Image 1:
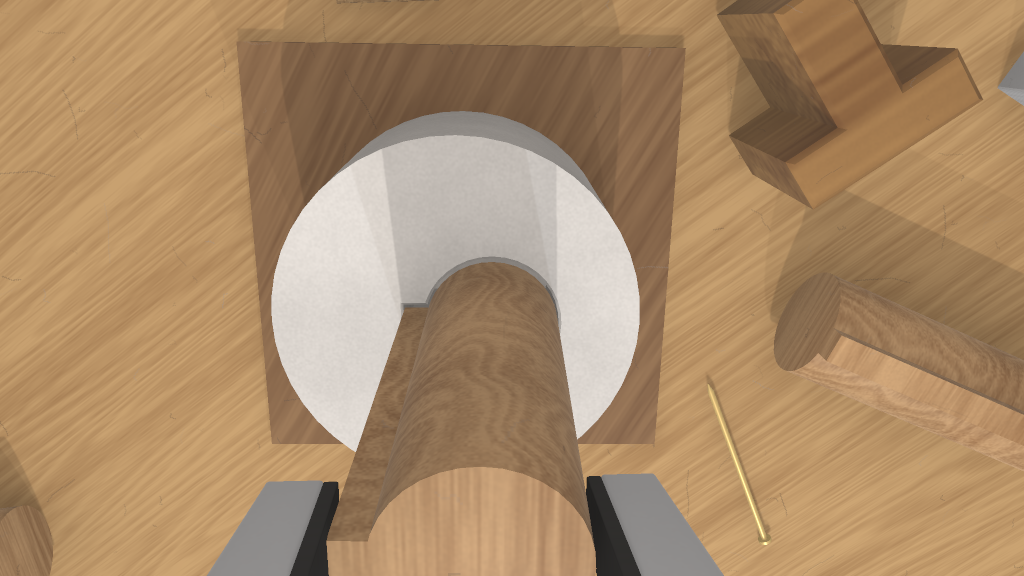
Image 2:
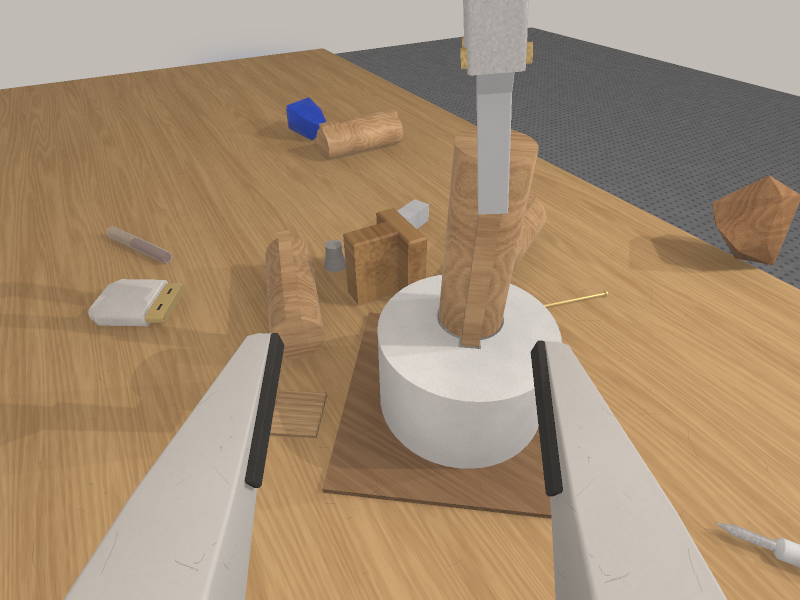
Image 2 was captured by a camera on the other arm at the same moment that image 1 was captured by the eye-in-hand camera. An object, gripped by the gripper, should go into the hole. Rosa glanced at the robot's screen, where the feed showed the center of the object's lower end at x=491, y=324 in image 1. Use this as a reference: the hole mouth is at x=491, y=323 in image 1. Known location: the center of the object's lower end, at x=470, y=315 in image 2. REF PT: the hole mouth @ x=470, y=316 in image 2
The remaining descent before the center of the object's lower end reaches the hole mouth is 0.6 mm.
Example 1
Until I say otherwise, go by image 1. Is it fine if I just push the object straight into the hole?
Yes. It's lined up and straight, so slide it straight in.
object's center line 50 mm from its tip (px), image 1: x=486, y=439
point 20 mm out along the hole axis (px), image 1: x=492, y=359
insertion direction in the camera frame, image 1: [-0.03, -0.31, 0.95]
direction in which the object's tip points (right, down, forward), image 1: [-0.01, -0.33, 0.94]
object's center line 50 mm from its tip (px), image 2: x=484, y=221
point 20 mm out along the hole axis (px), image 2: x=474, y=282
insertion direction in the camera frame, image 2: [-0.01, 0.77, 0.64]
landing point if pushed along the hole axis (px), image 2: x=470, y=316
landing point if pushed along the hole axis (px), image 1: x=491, y=323
